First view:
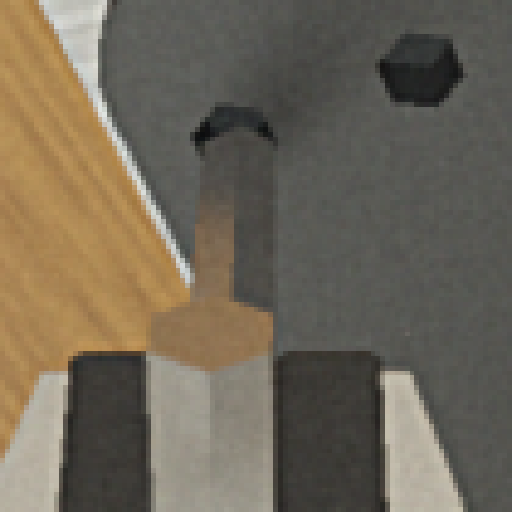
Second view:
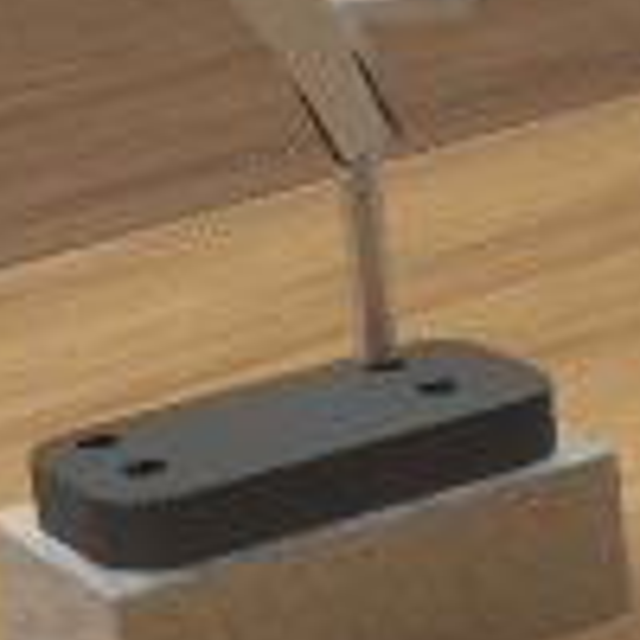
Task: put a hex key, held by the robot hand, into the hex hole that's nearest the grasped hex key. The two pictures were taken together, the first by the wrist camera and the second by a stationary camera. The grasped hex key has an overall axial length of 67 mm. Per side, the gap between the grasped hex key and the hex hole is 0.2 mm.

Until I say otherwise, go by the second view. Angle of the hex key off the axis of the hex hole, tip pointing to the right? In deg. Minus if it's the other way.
0.0

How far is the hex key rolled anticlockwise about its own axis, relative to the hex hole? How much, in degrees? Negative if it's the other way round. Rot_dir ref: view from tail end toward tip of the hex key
-22.8

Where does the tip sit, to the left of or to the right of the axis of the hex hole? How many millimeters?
left, 1.2 mm
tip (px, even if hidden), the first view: (240, 159)
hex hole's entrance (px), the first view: (234, 141)
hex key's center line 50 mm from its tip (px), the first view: (224, 504)
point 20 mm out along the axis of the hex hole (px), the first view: (228, 251)
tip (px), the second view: (378, 360)
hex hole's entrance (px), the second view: (385, 365)
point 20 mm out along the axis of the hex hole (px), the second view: (374, 256)
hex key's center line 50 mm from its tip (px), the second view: (348, 83)
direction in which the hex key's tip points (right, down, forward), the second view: [0.08, 0.96, 0.27]
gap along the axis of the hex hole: 1.3 mm
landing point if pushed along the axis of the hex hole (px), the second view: (379, 367)
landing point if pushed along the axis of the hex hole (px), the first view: (240, 153)

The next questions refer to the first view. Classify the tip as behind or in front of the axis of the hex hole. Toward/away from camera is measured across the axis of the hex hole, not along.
behind

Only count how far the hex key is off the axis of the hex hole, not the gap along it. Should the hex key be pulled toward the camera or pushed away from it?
pulled
